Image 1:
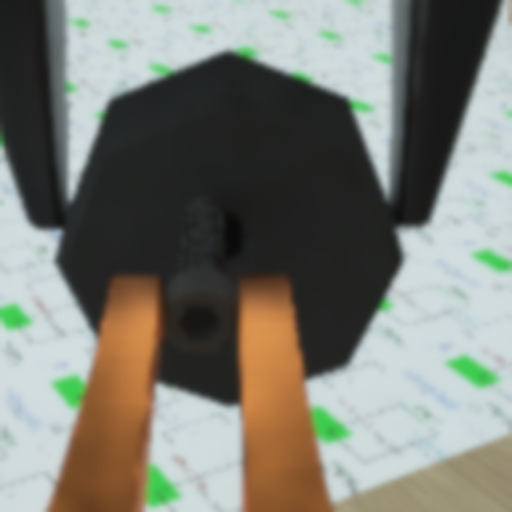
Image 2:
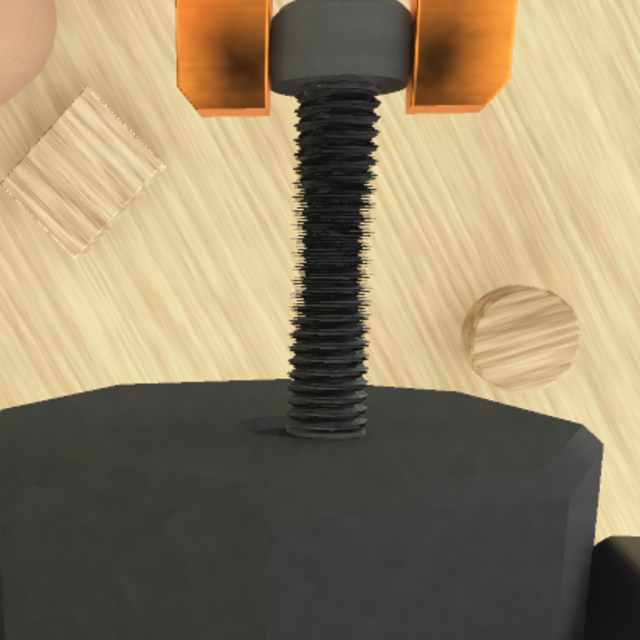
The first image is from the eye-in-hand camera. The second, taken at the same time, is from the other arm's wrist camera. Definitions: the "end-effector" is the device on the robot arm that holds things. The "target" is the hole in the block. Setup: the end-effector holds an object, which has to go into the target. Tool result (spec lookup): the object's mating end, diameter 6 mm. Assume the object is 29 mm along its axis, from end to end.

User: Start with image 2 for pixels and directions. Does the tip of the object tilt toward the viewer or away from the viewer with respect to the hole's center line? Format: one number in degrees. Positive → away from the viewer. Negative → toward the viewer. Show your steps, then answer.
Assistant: If it were straight, the object would be seen about 79° from end-on
It's seen about 79° from end-on
Its tail end leans 79 - 79 = 0°
Final answer: 0

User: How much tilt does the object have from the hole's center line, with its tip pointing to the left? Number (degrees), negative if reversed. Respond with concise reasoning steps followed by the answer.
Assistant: Tip at [325, 433]
20 mm back along its center line: [335, 150]
If it were straight, that would be at [335, 150]
The difference has a component of 0.0 px to the right
At about 14.64 px/mm, that's 0.0 / 14.64 = 0.0 mm
Its tail end leans asin(0.0 / 20) = 0° that way
Final answer: 0

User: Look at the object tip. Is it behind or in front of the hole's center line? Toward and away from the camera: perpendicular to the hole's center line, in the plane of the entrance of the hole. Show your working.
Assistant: Image 2: tip at [325, 433], hole at [296, 425]
Image 1: tip at [204, 217], hole at [219, 240]
Let g be the gap along the axis, d the offset away from image 2's camera, and s the offset to the right in image 2
s ≈ 2.2 mm
In image 2 it looks -0.5 mm out along the axis: 0.98 g + 0.18 d = -0.5
In image 1 it looks -3.0 mm out along the axis: 0.44 g + 0.9 d + 0.01 s = -3.0
Solving: g = 0.1 mm, d = -3.4 mm
Final answer: In front
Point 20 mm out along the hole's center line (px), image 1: [218, 310]
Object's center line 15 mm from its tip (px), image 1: [202, 267]
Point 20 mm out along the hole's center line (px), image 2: [304, 158]
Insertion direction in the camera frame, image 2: [0.00, 0.98, 0.20]
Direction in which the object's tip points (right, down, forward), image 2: [0.00, 0.98, 0.20]
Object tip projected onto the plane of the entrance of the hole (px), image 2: [325, 435]
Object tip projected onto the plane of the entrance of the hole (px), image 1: [204, 217]
